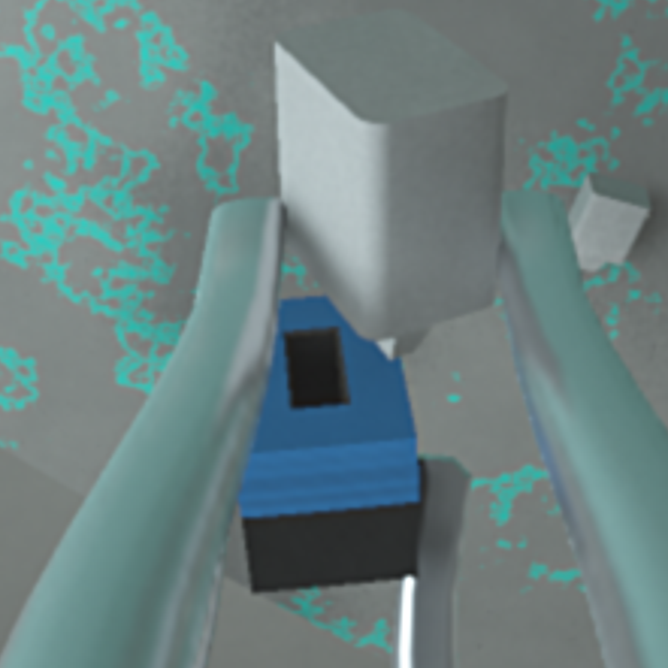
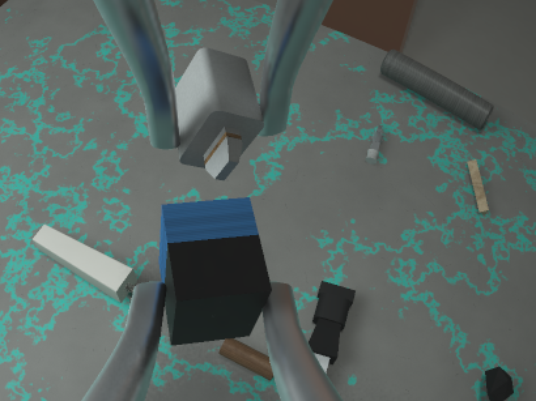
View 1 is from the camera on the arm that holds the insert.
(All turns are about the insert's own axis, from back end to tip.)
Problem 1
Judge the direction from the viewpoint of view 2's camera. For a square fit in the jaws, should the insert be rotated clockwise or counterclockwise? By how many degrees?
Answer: counterclockwise, 27°

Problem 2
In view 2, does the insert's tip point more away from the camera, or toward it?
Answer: toward
